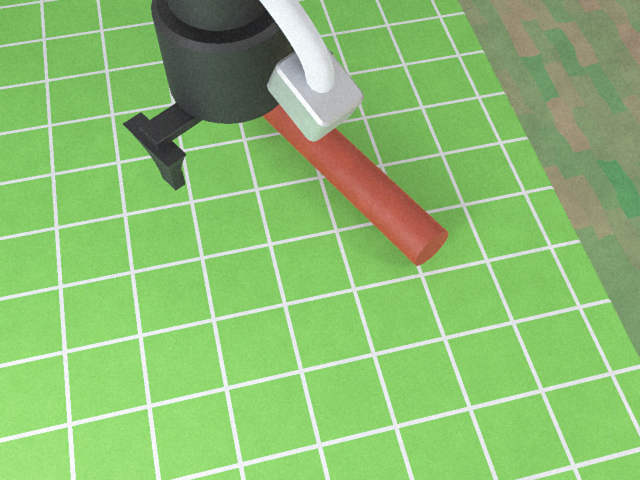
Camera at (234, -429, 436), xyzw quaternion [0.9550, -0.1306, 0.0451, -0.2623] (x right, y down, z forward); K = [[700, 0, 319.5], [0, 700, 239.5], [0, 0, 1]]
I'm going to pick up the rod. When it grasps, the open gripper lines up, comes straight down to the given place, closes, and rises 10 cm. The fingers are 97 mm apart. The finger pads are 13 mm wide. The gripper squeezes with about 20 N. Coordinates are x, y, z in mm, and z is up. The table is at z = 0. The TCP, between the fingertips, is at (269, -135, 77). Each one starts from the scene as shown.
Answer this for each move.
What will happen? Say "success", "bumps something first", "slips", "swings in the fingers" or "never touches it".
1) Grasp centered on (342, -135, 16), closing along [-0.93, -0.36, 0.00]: success
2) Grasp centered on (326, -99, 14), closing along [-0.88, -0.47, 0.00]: success
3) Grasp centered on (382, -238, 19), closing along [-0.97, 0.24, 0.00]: never touches it
